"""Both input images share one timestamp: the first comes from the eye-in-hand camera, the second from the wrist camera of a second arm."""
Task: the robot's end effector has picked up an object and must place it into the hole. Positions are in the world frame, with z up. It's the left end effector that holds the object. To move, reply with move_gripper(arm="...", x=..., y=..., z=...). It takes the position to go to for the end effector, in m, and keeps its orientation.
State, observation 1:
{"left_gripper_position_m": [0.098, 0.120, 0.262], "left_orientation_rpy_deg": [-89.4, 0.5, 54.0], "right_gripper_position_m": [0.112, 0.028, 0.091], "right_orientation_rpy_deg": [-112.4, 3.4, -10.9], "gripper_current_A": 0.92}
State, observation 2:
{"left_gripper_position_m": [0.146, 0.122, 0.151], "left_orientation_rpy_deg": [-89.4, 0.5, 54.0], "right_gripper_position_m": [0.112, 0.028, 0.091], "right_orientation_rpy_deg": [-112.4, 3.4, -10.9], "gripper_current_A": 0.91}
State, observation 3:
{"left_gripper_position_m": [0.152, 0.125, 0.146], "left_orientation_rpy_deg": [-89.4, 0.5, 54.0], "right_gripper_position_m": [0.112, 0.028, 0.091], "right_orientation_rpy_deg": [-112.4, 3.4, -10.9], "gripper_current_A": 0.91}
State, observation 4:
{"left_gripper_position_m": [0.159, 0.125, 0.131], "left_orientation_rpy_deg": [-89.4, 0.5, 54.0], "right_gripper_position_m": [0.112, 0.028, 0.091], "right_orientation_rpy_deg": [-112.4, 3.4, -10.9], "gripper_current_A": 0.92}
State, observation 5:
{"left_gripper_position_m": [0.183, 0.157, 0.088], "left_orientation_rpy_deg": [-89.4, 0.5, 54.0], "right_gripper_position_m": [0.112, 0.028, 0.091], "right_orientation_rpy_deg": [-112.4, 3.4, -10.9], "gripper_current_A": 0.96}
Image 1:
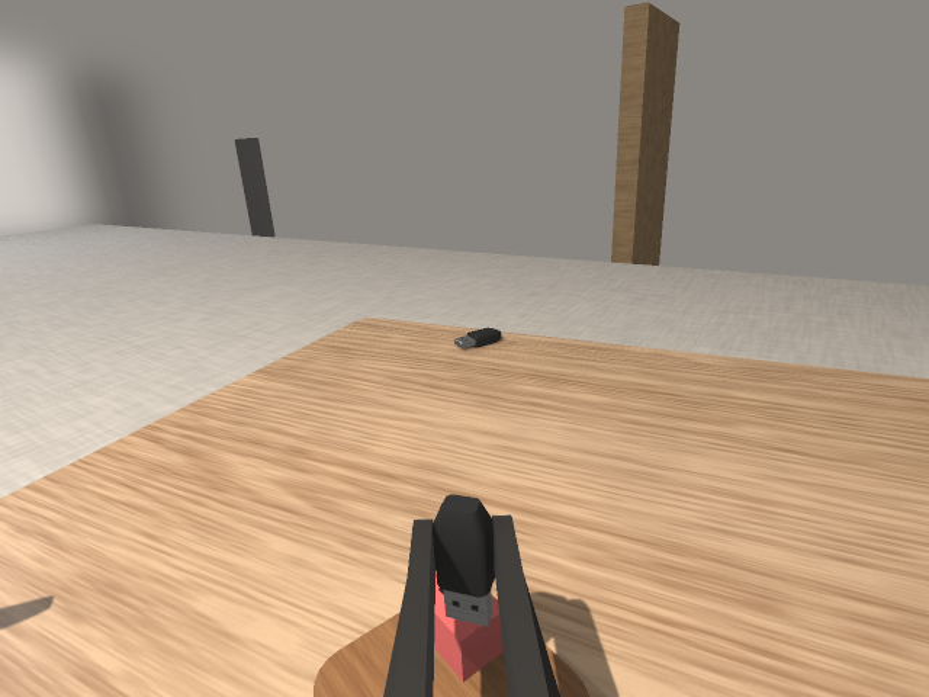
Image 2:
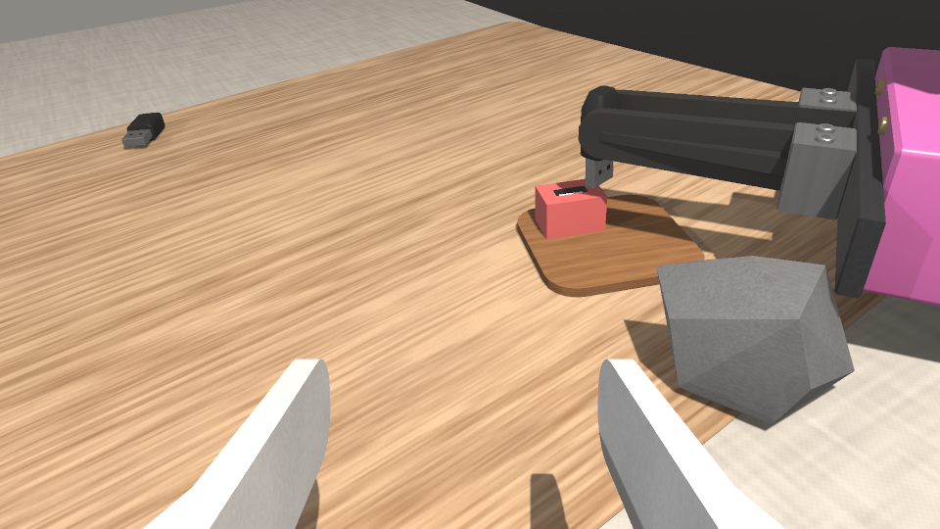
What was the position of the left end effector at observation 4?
[0.159, 0.125, 0.131]
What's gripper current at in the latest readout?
0.96 A
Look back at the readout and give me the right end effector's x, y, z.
[0.112, 0.028, 0.091]
